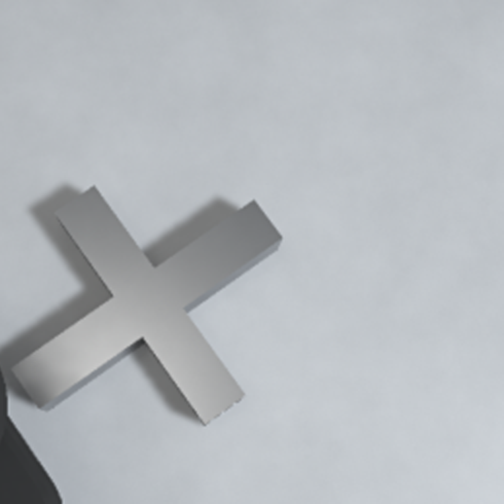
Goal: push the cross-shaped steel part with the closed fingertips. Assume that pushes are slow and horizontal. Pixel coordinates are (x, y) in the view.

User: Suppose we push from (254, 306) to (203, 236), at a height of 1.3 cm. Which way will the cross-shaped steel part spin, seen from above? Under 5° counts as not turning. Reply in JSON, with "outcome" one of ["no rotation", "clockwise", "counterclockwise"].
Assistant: {"outcome": "counterclockwise"}
